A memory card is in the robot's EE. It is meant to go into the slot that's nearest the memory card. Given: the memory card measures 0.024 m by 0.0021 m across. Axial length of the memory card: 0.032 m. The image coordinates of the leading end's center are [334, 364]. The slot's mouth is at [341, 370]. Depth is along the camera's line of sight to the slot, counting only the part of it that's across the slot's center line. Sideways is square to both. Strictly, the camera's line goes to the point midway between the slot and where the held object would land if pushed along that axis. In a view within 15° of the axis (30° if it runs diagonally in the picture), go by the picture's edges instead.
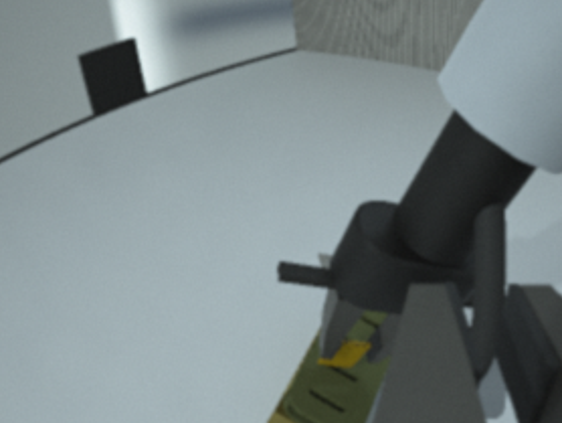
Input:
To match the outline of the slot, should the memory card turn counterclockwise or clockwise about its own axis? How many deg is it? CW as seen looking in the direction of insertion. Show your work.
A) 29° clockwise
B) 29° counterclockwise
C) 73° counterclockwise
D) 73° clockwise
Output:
Across its leading end, its midline runs from [318, 362] to [350, 366]
Matched to the slot, that would run from [319, 355] to [349, 373]
So it's rolled about 29° counterclockwise
=> A
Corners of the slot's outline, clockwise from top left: [326, 359], [359, 377], [357, 382], [324, 363]
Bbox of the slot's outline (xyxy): [324, 359, 359, 382]
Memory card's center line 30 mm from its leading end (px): [353, 343]
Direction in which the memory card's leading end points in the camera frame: [-0.44, 0.57, 0.69]
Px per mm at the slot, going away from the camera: 1.2
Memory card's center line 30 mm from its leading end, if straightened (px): [351, 342]
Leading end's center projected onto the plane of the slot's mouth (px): [333, 365]
